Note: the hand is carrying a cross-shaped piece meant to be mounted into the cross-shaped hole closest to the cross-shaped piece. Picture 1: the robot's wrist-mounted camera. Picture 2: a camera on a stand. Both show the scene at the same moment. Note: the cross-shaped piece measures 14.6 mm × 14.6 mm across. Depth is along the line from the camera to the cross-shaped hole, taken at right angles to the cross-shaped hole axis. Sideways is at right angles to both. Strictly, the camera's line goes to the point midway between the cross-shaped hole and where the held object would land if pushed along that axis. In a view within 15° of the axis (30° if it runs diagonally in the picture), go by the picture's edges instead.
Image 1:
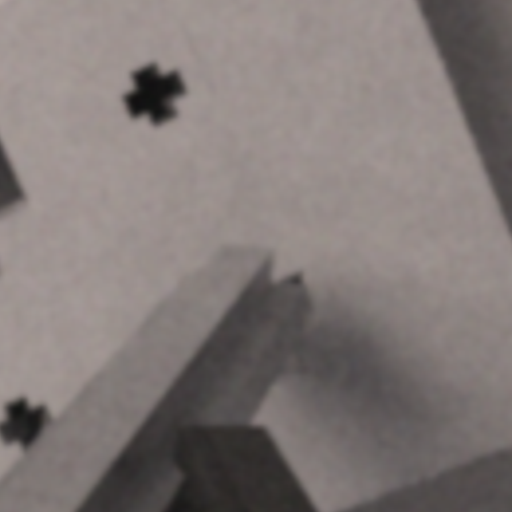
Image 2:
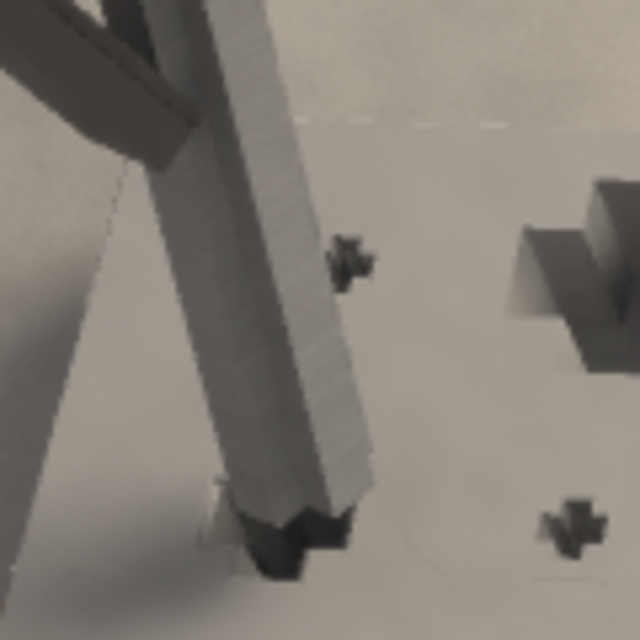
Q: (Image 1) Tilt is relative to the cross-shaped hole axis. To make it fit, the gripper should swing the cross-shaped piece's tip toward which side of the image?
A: Left
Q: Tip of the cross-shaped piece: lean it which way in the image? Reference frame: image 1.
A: Left
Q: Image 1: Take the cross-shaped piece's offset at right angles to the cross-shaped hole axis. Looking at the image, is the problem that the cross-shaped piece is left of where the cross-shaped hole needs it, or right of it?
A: It's left of it.
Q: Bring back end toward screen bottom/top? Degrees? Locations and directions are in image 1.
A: Toward screen top, 9°
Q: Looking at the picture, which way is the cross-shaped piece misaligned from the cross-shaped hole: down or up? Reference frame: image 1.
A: Up
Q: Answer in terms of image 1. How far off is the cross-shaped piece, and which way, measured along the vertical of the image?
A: 4.0 mm toward the top
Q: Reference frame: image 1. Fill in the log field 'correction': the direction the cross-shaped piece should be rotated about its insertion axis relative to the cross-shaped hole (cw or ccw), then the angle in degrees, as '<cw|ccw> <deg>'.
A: ccw 26
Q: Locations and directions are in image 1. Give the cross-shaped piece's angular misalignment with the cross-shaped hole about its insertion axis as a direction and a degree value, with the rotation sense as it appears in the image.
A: clockwise 26 deg
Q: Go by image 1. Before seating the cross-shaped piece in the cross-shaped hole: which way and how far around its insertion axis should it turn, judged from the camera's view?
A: counterclockwise 26°
